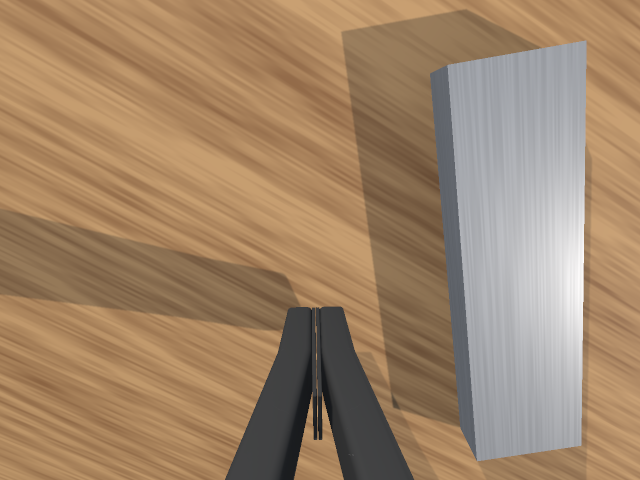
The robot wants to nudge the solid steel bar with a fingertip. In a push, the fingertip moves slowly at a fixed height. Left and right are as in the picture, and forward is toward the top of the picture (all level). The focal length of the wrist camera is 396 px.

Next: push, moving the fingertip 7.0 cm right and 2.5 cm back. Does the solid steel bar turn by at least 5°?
Yes

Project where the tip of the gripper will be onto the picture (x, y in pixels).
(521, 394)
